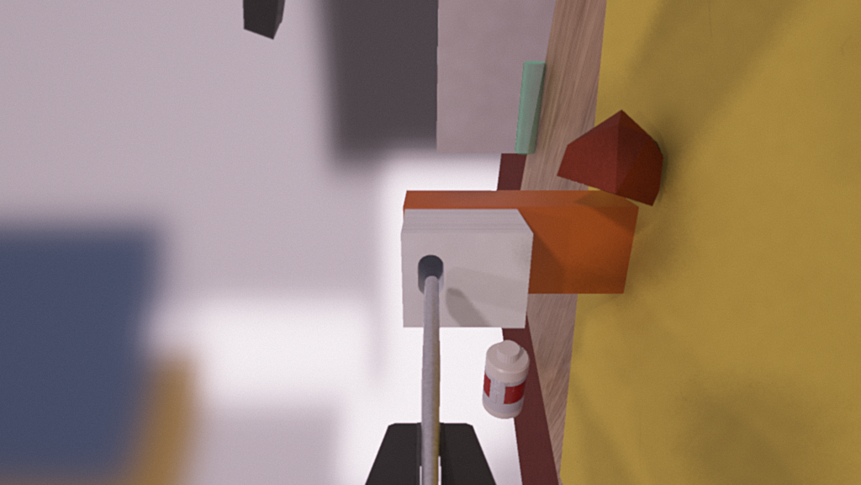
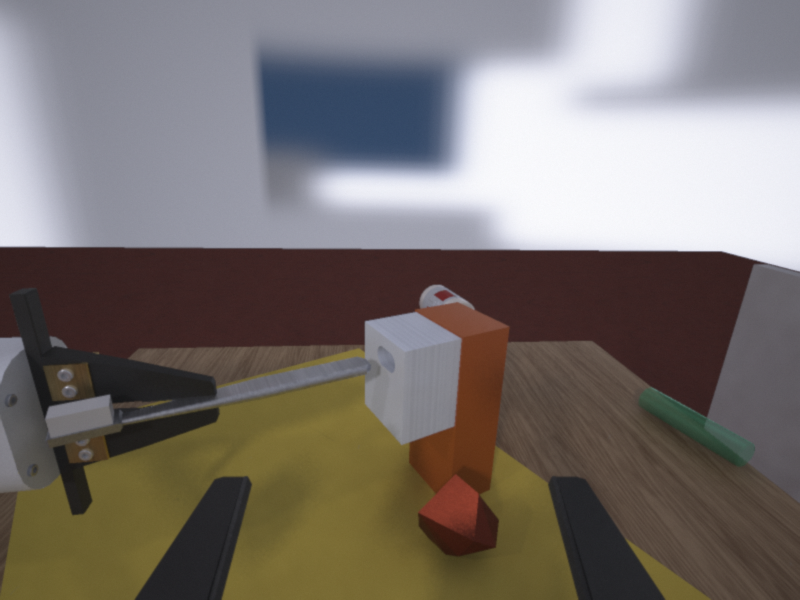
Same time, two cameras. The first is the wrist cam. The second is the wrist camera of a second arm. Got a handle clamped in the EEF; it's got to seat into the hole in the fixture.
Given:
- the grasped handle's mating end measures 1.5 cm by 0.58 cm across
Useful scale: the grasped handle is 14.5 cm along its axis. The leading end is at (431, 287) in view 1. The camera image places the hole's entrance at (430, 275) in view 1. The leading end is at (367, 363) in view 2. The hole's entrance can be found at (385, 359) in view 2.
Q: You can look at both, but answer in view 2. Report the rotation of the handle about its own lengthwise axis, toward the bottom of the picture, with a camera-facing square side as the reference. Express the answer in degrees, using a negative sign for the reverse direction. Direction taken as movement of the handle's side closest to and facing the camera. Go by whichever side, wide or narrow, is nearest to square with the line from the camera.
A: 33
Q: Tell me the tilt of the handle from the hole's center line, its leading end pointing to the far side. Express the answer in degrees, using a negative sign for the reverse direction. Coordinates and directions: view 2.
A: -1
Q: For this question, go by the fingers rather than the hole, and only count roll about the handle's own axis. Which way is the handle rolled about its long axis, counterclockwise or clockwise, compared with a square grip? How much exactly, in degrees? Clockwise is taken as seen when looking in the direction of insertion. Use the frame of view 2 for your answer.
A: Clockwise, 3°
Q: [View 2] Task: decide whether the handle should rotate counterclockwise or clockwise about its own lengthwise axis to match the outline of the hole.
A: Counterclockwise
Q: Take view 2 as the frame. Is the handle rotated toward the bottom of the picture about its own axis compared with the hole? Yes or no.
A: Yes
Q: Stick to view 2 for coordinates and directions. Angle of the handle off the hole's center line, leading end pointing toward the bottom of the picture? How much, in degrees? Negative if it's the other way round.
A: 1
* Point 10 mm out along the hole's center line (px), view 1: (430, 285)
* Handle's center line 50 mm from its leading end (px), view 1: (430, 357)
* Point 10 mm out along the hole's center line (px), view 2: (370, 362)
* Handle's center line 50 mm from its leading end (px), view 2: (280, 383)
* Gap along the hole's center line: 11.8 mm
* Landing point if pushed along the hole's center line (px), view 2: (385, 359)
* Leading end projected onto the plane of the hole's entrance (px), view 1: (431, 275)
